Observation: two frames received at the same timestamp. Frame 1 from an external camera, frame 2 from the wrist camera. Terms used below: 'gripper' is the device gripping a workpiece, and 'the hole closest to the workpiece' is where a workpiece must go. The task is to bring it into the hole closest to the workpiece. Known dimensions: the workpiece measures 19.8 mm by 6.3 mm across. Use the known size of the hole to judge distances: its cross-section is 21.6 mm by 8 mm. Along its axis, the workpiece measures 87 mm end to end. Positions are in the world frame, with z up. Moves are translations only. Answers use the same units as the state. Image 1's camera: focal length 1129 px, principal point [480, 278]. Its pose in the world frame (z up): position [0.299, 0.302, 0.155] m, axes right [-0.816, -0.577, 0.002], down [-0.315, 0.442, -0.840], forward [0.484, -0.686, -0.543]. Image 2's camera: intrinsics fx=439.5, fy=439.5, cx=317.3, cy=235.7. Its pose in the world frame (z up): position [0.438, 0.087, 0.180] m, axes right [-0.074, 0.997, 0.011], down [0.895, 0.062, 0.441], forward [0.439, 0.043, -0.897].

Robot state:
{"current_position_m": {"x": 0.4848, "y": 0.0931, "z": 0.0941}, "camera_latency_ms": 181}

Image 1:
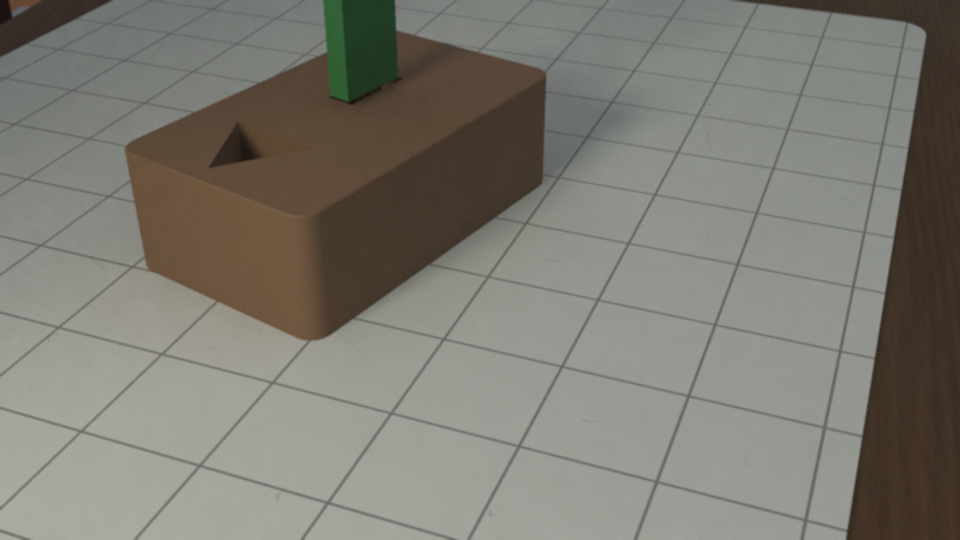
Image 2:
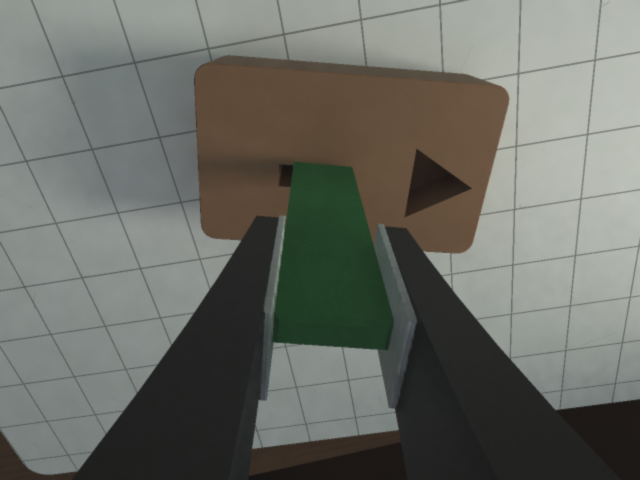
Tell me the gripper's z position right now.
0.0941 m
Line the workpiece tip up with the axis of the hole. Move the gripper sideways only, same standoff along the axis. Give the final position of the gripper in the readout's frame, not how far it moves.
{"x": 0.4876, "y": 0.0890, "z": 0.0941}
